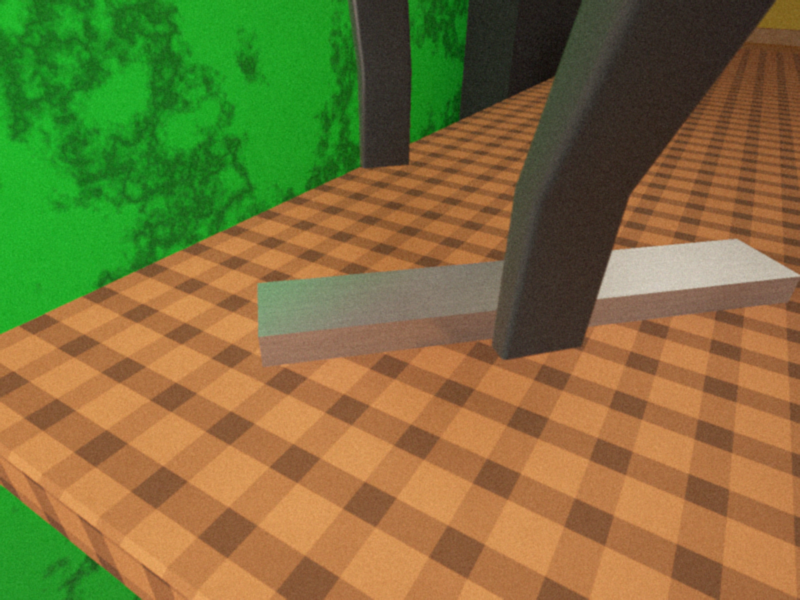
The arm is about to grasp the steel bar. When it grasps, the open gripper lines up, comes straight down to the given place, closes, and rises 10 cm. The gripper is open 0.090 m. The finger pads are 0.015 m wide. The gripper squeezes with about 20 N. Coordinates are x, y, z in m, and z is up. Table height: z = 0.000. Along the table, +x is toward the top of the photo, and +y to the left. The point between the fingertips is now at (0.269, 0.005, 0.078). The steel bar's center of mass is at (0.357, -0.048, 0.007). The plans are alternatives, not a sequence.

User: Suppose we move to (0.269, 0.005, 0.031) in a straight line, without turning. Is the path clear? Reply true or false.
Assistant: true

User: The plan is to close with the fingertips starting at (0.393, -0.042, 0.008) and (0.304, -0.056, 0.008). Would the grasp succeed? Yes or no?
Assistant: Yes

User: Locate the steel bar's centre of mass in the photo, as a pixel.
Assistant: (536, 293)

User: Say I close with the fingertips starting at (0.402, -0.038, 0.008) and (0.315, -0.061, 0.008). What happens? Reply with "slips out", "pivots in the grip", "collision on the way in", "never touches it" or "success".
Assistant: success

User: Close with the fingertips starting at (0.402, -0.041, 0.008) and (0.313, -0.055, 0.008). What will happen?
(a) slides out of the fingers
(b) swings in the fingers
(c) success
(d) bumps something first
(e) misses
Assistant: c

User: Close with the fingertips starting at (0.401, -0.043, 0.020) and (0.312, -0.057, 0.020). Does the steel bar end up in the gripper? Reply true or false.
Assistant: false

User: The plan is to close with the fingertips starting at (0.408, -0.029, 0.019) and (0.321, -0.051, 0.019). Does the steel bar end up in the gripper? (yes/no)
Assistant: no

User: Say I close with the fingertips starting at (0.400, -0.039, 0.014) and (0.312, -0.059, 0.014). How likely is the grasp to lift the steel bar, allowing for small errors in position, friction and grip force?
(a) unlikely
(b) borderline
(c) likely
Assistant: b
